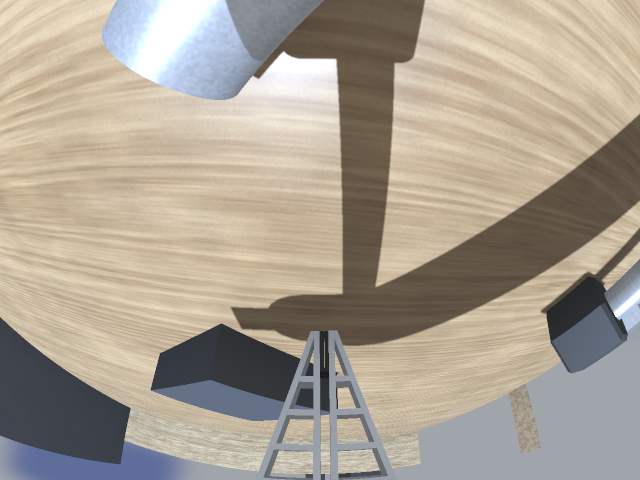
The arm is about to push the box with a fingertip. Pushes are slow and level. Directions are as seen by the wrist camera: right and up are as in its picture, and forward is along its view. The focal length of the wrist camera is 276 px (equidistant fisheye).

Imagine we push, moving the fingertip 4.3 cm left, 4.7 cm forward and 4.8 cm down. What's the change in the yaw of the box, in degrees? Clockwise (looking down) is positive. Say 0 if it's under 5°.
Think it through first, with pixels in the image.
The push goes from (324, 335) to (260, 374).
In the image, it goes mostly left.
The center of mass is at (240, 386). Projected to the push's height, it's at (241, 381).
The push's line passes through the center of mass.
Pushing left, through the center of mass, slides it with almost no turn.
Answer: 0
